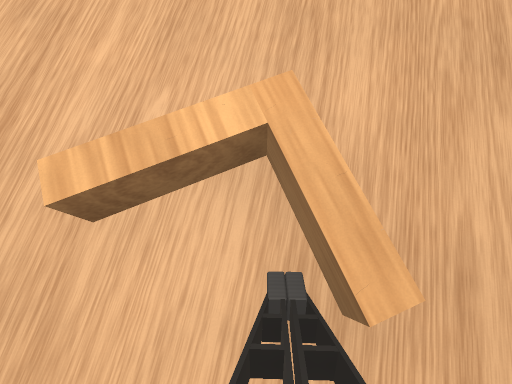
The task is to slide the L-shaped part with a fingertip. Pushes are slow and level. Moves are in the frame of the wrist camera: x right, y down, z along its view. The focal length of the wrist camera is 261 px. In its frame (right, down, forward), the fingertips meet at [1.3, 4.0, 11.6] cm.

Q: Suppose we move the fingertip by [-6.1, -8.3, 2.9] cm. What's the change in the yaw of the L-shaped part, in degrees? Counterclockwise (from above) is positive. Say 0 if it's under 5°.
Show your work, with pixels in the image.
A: The push goes from [284, 281] to [168, 115].
In the image, it goes mostly up.
The center of mass is at [243, 174]. Projected to the push's height, it's at [245, 182].
The push's line passes left of the center of mass.
Pushing up, left of the center of mass, turns it clockwise.
Answer: -21
